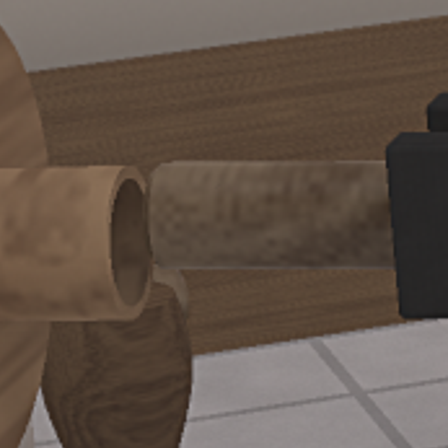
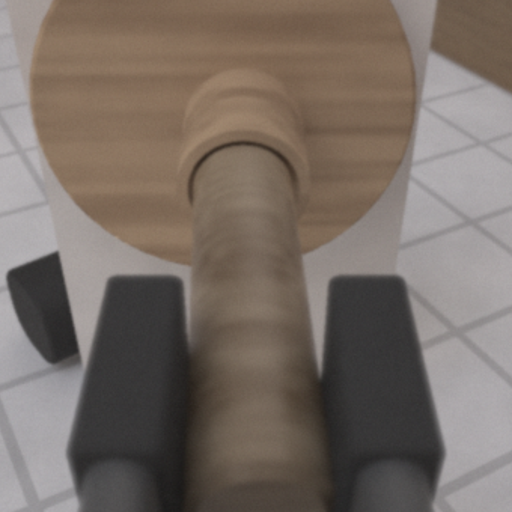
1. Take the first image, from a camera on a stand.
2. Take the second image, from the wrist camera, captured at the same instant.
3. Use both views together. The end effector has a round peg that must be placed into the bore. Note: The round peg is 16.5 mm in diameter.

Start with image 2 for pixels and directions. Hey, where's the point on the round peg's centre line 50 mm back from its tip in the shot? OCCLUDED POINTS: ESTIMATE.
[255, 413]

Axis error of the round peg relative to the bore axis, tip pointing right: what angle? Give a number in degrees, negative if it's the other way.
-1.6

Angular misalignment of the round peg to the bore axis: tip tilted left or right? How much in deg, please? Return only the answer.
Left, 1.6°

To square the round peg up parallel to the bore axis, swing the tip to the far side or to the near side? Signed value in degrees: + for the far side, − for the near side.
1.4

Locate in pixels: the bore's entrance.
[243, 191]

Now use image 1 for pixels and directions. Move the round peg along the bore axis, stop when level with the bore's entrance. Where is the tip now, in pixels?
[127, 216]

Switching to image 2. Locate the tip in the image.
[242, 184]

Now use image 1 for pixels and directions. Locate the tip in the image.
[155, 216]

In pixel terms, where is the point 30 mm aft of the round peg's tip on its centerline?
[342, 215]

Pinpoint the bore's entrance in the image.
[130, 242]

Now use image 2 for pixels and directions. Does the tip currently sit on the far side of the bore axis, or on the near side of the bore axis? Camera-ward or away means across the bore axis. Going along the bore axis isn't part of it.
Near side

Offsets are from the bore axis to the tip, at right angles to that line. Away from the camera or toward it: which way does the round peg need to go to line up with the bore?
away

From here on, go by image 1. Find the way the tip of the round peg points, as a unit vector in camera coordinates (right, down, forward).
[-0.97, 0.04, 0.24]

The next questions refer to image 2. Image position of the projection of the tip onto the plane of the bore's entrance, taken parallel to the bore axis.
[242, 170]

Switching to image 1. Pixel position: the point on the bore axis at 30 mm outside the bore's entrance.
[315, 238]

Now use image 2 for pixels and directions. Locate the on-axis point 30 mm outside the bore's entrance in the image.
[244, 300]

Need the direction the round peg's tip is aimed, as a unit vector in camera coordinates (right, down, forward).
[-0.04, -0.67, 0.74]
